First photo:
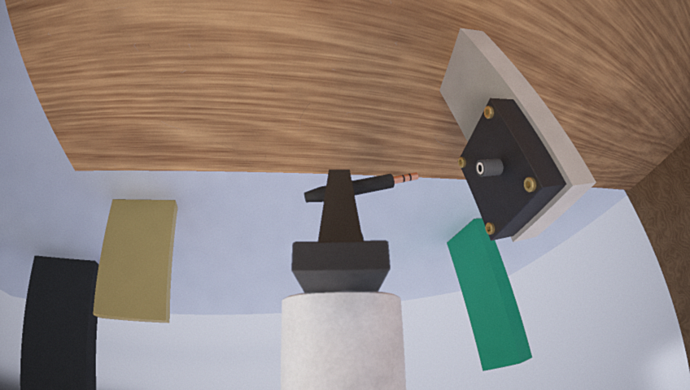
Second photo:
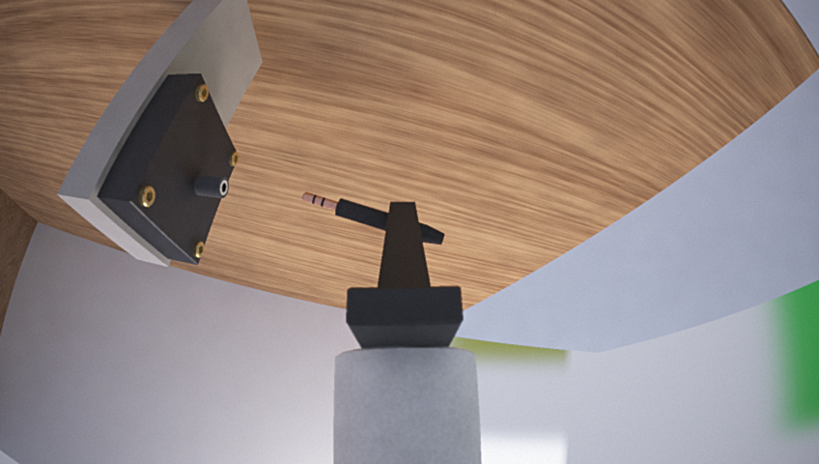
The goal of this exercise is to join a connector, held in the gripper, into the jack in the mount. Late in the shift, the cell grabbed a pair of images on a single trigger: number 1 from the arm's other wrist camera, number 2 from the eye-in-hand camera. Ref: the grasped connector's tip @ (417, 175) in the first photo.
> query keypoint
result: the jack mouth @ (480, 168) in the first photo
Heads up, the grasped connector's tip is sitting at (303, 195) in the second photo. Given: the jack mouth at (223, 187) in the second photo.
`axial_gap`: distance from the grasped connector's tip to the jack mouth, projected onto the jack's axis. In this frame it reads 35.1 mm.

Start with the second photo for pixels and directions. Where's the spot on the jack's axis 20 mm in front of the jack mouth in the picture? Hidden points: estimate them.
(268, 192)

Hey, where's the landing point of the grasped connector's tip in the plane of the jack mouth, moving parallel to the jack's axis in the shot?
(222, 186)

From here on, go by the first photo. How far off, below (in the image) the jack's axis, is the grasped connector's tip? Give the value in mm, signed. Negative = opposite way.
1.1

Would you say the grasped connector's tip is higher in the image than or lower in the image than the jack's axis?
lower

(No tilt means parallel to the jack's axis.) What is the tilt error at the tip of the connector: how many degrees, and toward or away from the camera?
8° away from the camera

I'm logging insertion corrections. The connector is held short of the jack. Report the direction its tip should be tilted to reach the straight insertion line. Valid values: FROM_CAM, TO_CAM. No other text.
TO_CAM

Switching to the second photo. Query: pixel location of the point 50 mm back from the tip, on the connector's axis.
(432, 236)

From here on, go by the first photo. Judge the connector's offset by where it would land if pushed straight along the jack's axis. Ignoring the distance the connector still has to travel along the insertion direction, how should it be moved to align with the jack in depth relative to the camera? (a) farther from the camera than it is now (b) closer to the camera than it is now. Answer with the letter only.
b

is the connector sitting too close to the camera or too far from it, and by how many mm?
too far from the camera, 1.1 mm

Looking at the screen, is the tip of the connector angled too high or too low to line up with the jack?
Too high

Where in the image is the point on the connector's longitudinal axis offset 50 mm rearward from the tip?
(314, 195)

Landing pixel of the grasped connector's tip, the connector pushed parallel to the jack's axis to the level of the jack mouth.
(479, 170)
